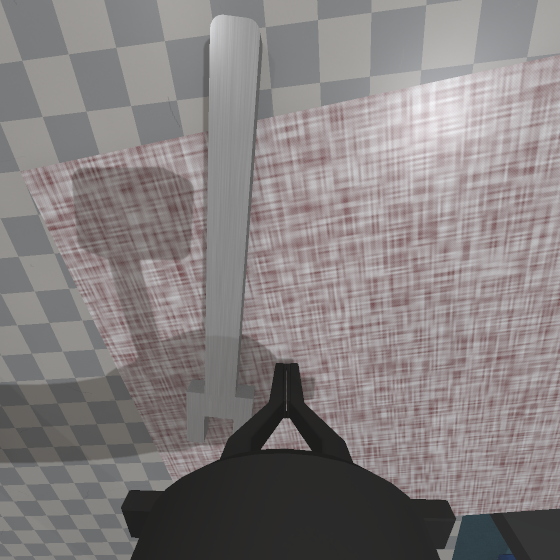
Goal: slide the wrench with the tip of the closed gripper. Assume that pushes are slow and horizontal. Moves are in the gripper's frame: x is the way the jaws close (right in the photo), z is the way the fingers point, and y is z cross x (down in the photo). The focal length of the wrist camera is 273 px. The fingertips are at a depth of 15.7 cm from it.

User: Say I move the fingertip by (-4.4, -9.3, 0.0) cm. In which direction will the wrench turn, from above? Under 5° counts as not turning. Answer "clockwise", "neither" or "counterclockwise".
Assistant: counterclockwise
